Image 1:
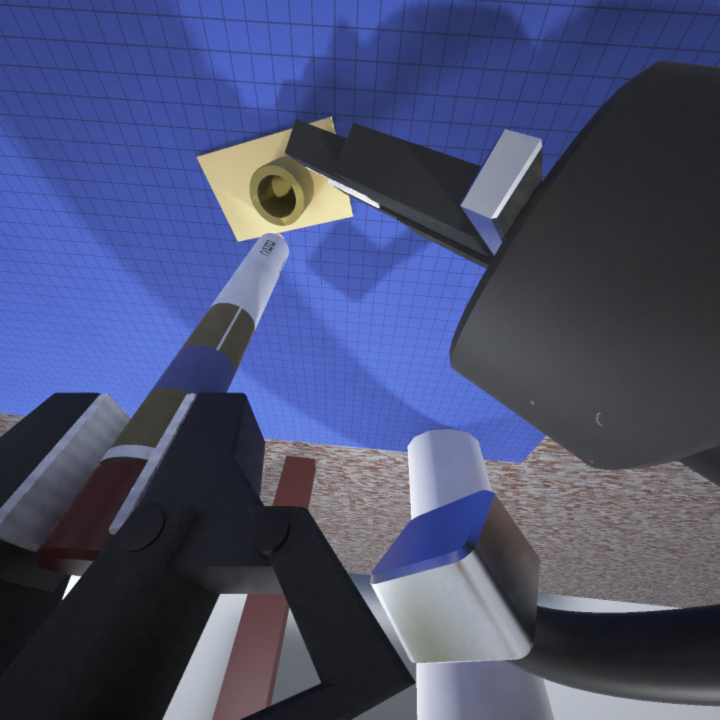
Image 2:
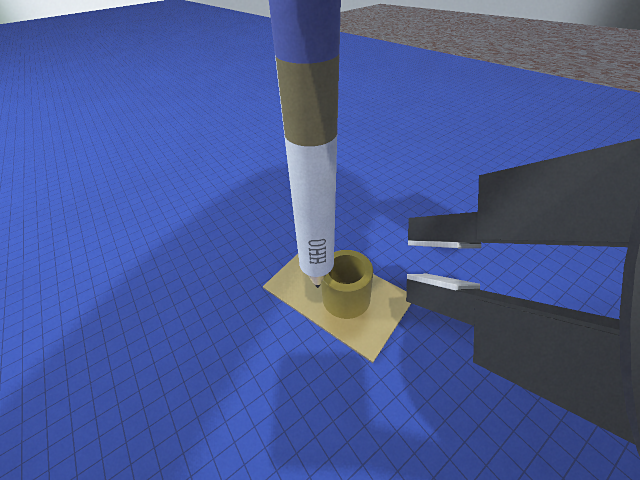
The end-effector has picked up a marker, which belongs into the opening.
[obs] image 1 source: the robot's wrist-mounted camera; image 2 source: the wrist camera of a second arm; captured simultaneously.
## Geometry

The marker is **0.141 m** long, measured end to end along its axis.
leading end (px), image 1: (281, 234)
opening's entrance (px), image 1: (276, 197)
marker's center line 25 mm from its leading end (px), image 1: (270, 254)
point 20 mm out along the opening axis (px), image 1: (263, 209)
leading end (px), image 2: (317, 286)
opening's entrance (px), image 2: (346, 268)
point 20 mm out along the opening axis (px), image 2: (346, 240)
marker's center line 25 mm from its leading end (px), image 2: (316, 253)
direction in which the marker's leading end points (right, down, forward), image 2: [0.02, 0.66, 0.75]
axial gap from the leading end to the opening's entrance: 0.0002 m
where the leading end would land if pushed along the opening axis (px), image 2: (317, 286)
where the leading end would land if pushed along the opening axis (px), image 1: (281, 234)
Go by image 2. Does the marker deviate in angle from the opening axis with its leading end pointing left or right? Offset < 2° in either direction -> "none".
left
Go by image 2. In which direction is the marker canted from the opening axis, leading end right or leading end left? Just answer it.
left
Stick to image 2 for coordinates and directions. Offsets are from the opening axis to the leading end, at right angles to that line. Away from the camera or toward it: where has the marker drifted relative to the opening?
Toward it
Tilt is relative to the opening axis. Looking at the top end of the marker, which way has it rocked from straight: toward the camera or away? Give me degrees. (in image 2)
Toward the camera, 4°
